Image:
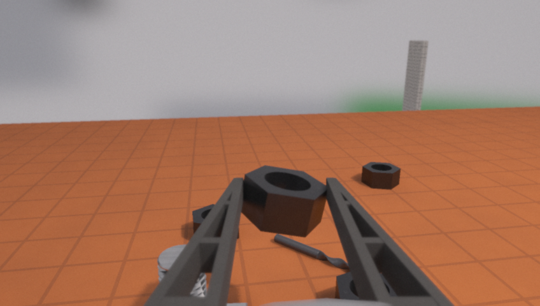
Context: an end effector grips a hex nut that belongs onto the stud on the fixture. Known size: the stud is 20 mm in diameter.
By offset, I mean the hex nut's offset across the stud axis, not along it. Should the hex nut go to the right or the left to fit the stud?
It should go to the left.
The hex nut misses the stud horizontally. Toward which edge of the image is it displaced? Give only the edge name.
right
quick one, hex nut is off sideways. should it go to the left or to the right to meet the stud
to the left
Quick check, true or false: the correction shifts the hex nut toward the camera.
True
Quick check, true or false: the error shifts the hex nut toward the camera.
False
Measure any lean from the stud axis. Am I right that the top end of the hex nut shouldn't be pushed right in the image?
Yes
